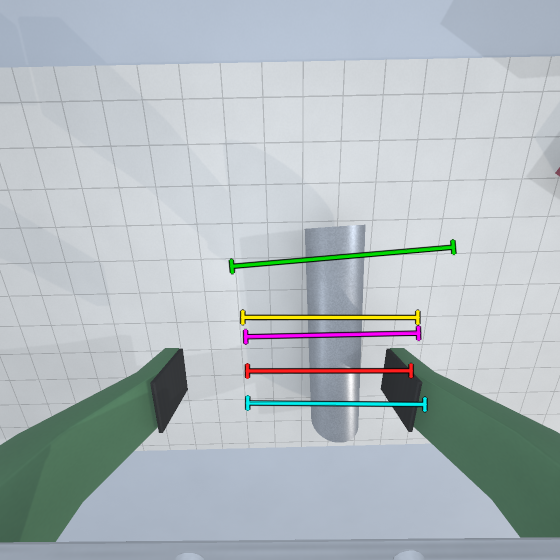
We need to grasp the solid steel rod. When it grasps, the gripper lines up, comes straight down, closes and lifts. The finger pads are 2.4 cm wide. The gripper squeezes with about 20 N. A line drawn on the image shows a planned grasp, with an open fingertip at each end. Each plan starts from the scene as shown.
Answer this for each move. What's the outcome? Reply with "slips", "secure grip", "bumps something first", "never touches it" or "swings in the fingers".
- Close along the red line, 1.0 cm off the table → secure grip
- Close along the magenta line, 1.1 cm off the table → secure grip
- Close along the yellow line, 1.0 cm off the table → secure grip
